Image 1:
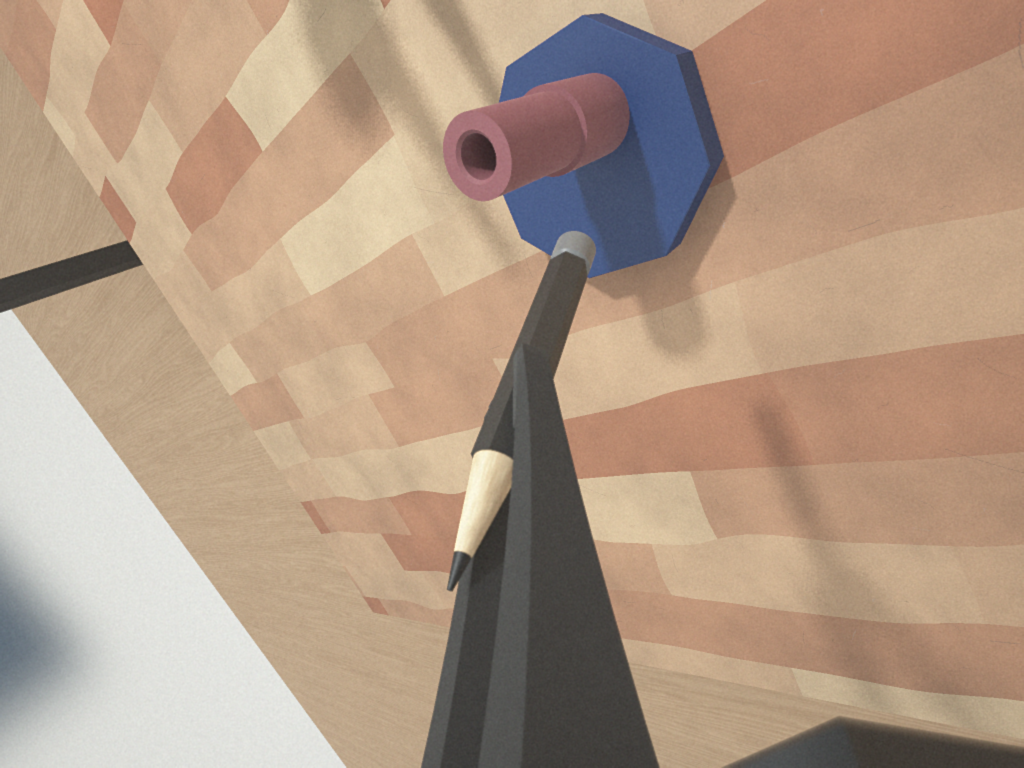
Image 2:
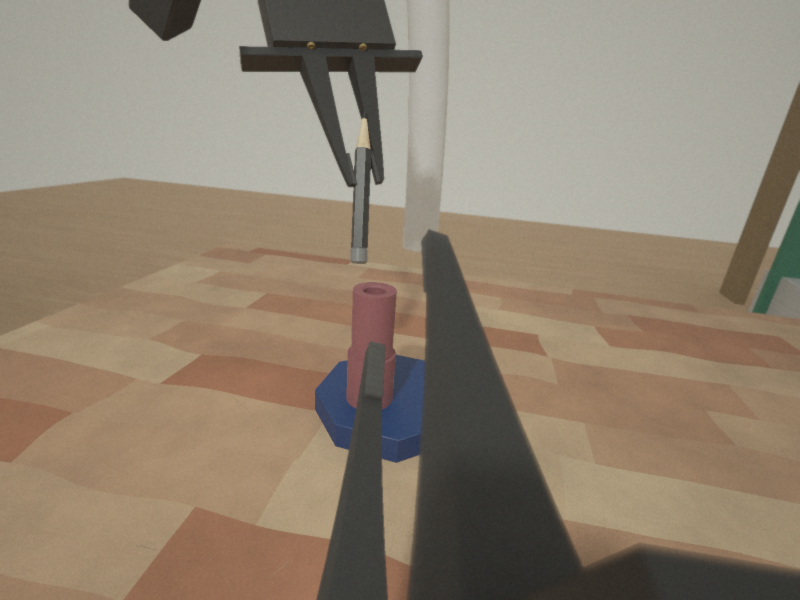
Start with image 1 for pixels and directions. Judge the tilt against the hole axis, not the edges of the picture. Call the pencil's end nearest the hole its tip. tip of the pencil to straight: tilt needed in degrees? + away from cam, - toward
-8°
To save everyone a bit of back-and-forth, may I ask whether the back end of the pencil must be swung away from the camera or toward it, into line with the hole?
Away
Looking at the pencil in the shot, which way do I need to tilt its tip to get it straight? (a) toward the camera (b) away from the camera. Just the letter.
a
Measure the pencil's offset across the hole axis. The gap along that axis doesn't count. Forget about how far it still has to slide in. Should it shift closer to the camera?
No
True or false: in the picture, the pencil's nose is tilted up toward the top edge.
True
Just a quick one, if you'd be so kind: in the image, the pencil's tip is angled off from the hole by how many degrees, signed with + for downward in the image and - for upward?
-21°
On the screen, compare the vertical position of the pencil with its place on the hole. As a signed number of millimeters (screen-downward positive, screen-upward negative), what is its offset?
+33.0 mm
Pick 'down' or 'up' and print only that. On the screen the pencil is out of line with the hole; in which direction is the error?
down
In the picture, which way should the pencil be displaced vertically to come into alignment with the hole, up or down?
Up
